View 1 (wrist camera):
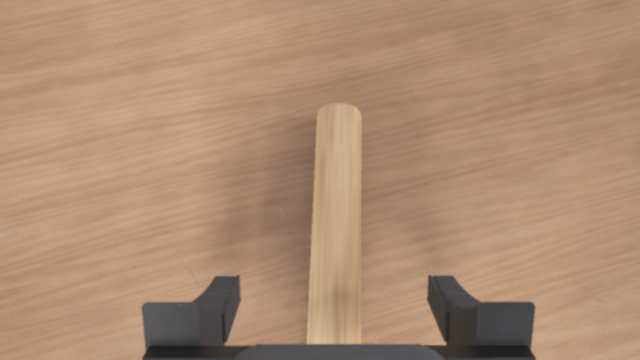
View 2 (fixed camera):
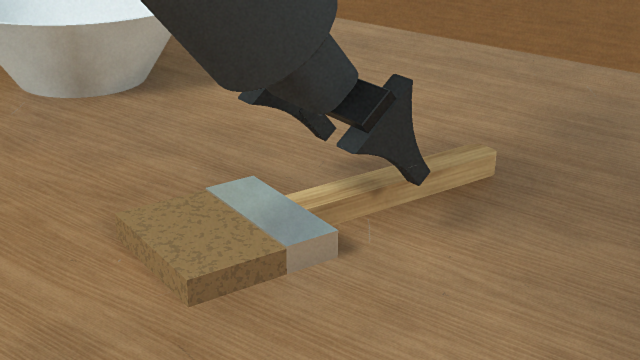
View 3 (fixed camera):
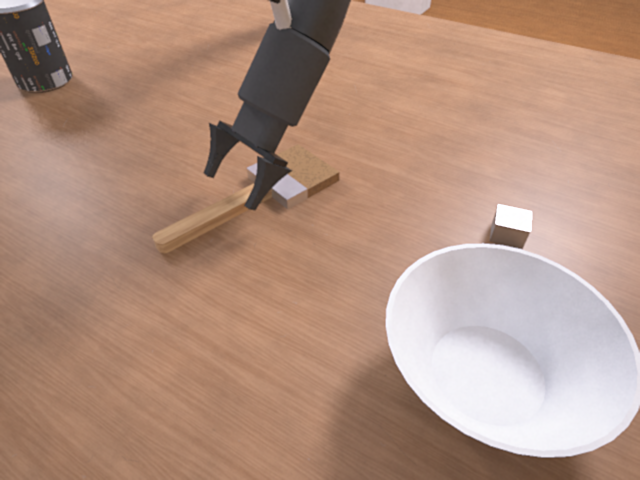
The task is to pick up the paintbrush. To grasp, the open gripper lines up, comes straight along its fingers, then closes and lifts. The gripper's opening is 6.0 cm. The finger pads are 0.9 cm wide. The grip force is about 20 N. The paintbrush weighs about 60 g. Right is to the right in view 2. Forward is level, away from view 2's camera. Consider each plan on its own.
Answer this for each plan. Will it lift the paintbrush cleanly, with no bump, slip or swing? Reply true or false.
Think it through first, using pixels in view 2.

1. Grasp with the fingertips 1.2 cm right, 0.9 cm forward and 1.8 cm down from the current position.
Open fingertips: [353, 161] and [434, 201]
Their height above the table: 0.9 cm
Way in: clear.
The fingers overlap it by 0.8 cm from their tips.
Width at the pads: 1.7 cm
Once gripped, the pads press on it head-on.
Weight: about 60 g
Center of mass: [289, 215]
The pads can hold that.
Answer: true

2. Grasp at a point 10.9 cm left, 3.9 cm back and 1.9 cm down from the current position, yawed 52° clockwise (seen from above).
Open fingertips: [91, 255] and [154, 196]
Their height above the table: 0.7 cm
Way in: clear.
The fingers overlap it by 0.6 cm from their tips.
They meet a corner or a slope.
That's too steep for friction to hold.
Answer: false

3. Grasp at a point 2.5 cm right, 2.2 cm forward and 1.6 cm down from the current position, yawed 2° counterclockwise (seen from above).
Open fingertips: [376, 150] and [460, 186]
Their height above the table: 1.0 cm
Way in: clear.
The fingers overlap it by 0.7 cm from their tips.
Width at the pads: 1.8 cm
Once gripped, the pads press on it head-on.
Weight: about 60 g
Center of mass: [289, 215]
The pads can hold that.
Answer: true

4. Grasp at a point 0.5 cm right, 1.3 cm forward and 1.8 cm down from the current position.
Open fingertips: [339, 158] and [418, 197]
Their height above the table: 0.9 cm
Way in: clear.
The fingers overlap it by 0.8 cm from their tips.
Width at the pads: 1.8 cm
Once gripped, the pads press on it head-on.
Weight: about 60 g
Center of mass: [289, 215]
The pads can hold that.
Answer: true

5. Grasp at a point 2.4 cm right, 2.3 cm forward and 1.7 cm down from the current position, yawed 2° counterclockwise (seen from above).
Open fingertips: [373, 150] and [457, 187]
Their height above the table: 0.9 cm
Way in: clear.
The fingers overlap it by 0.7 cm from their tips.
Width at the pads: 1.7 cm
Once gripped, the pads press on it head-on.
Weight: about 60 g
Center of mass: [289, 215]
The pads can hold that.
Answer: true
